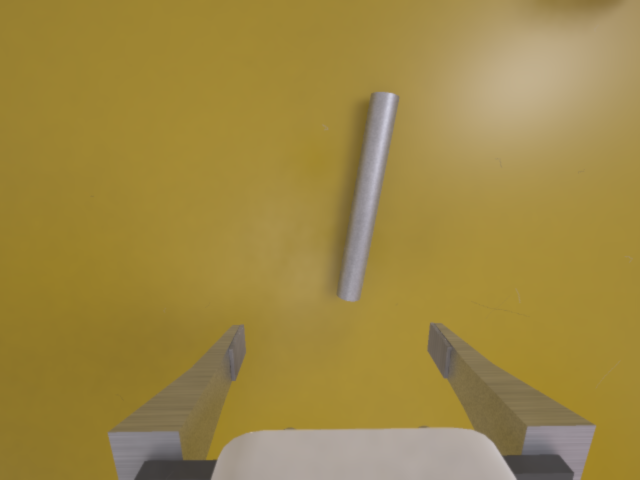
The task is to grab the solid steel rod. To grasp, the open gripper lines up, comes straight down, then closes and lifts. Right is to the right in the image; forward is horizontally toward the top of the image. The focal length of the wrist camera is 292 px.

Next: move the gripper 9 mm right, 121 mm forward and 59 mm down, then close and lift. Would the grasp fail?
No.
